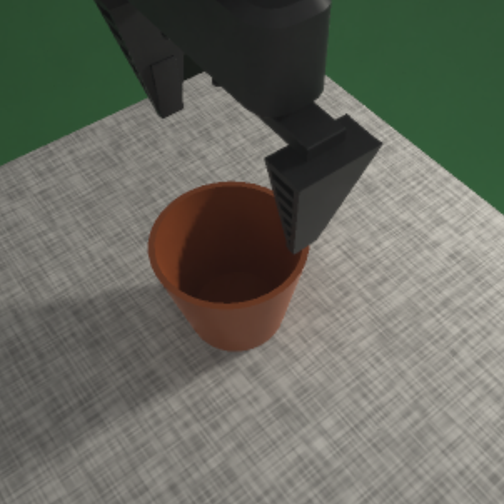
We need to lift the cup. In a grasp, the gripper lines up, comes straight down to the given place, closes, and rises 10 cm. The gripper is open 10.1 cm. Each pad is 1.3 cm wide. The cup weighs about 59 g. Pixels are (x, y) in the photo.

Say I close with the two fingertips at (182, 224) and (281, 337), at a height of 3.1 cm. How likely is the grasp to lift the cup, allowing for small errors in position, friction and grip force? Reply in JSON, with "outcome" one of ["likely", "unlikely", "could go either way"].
{"outcome": "likely"}
